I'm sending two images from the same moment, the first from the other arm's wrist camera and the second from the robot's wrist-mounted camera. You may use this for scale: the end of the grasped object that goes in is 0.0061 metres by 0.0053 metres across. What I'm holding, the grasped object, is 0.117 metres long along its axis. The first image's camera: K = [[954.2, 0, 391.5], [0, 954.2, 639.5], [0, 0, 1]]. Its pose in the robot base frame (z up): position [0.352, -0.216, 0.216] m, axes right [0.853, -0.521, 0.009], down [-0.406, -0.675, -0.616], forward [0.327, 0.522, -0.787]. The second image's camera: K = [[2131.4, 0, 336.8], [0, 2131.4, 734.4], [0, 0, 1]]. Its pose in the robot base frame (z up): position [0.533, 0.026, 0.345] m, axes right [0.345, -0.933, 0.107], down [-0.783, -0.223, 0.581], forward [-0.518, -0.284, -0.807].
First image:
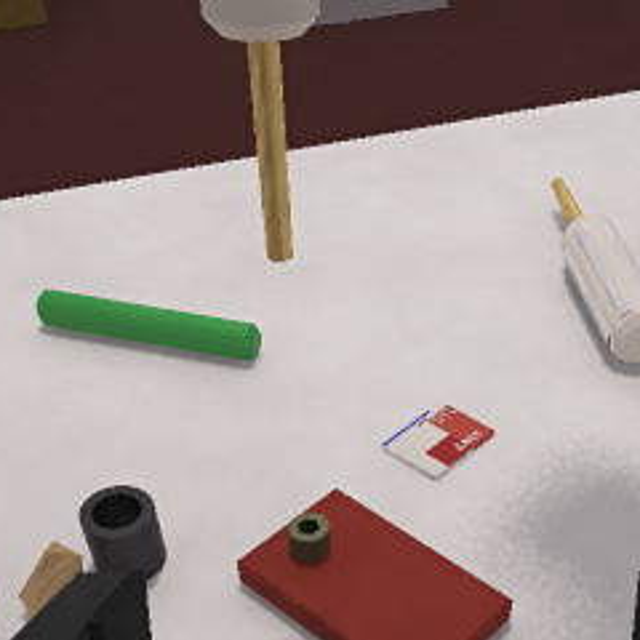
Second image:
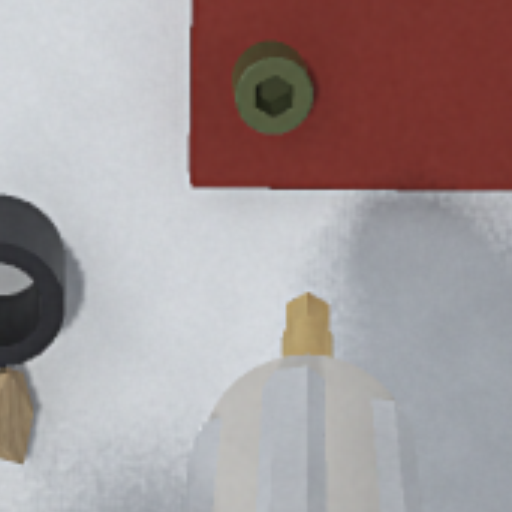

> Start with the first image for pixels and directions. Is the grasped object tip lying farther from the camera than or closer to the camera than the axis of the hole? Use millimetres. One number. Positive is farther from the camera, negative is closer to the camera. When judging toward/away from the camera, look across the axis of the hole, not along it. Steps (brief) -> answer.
The first image: tip at (280, 258), hole at (308, 526)
The second image: tip at (307, 314), hole at (274, 97)
Let g be the gap along the axis, d the offset away from the first image's camera, and s the offset to the right in the first image
s ≈ -1.3 mm
In the first image it looks 59.8 mm out along the axis: 0.71 g + 0.71 d = 59.8
In the second image it looks 26.1 mm out along the axis: 0.34 g - 0.8 d - 0.5 s = 26.1
Solving: g = 81.4 mm, d = 2.8 mm
Final answer: 2.8
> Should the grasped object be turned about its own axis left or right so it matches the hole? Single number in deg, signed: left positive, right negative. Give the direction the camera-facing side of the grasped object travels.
2
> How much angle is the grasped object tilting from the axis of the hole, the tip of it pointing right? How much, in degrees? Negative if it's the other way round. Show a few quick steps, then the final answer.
Tip at (280, 258)
30 mm back along its center line: (268, 109)
If it were straight, that would be at (267, 117)
The difference has a component of 1.7 px right
At about 5.01 px/mm, that's 1.7 / 5.01 = 0.3 mm
Its rear end leans asin(0.3 / 30) = 1° that way, so its tip points left
Final answer: -1
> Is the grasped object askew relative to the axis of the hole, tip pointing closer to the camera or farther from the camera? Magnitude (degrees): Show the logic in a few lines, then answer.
If it were straight, the grasped object would be seen about 60° from end-on
It's seen about 68° from end-on
Its rear end leans 68 - 60 = 8° farther from the camera, so its tip points closer to the camera
Final answer: Closer, 8°
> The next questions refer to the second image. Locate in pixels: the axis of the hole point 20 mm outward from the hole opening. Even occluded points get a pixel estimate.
(285, 142)
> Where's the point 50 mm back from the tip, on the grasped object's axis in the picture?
(307, 467)
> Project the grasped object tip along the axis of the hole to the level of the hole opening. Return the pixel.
(256, 92)
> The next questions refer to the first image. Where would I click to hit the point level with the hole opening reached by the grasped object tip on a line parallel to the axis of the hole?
(303, 520)
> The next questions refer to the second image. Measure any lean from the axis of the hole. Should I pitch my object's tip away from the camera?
No.
